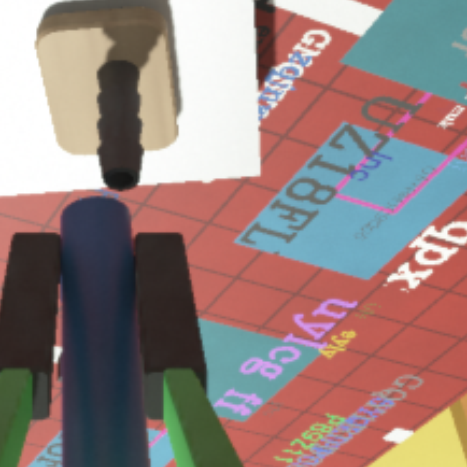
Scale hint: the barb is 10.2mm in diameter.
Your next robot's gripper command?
Swing the held hose's back end 2° to the left and 2° toward the viewer, pivoting on its leading end. Shift the held hose 5 mm to the right and 8 mm toward the viewer. Then slide it straight on.
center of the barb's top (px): (121, 179)
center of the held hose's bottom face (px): (95, 215)
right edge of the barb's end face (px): (140, 179)
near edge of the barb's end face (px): (121, 167)
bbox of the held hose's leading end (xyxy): [60, 194, 130, 234]
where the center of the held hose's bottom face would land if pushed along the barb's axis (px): (95, 203)
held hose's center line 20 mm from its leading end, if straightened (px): (95, 317)
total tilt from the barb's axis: 3°
